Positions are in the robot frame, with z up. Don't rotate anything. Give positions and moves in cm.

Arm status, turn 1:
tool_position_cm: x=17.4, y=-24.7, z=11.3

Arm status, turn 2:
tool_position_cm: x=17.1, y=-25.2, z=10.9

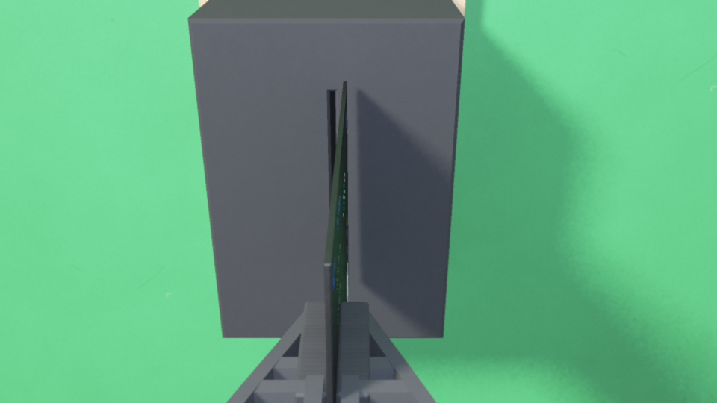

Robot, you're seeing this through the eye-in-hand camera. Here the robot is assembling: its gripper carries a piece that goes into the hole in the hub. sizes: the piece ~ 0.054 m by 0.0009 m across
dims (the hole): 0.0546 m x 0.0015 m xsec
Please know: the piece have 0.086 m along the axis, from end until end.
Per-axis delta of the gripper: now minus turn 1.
x=-0.3, y=-0.5, z=-0.4

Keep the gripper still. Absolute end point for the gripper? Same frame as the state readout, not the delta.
x=17.1, y=-25.2, z=10.9

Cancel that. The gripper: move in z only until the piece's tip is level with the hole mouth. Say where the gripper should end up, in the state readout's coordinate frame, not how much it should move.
x=17.1, y=-25.2, z=10.6
